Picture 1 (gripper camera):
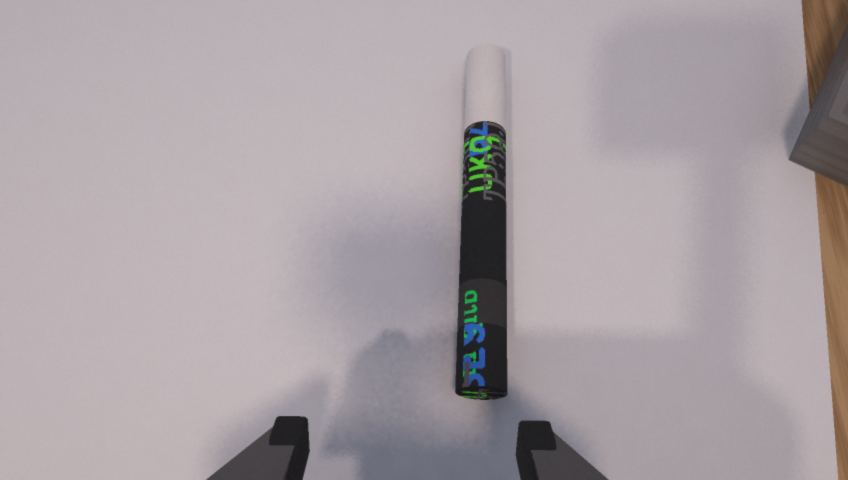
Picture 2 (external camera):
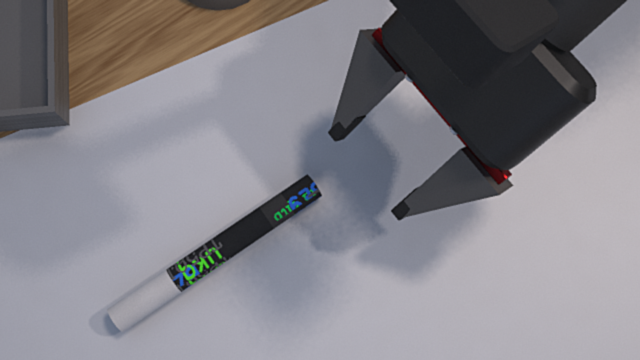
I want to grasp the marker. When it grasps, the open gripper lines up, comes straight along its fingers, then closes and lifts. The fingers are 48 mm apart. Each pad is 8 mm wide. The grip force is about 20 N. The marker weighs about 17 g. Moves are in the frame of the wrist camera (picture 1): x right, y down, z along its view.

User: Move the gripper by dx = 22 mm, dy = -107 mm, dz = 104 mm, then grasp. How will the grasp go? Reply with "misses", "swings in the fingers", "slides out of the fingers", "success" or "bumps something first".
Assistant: success

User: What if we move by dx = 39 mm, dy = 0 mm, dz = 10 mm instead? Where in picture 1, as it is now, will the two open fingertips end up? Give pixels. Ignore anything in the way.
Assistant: (475, 421) and (669, 425)

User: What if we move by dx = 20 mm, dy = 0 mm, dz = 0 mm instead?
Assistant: (394, 434) and (602, 438)

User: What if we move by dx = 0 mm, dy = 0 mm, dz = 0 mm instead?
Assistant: (308, 434) and (515, 438)

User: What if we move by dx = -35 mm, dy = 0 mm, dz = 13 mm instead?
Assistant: (180, 418) and (371, 421)
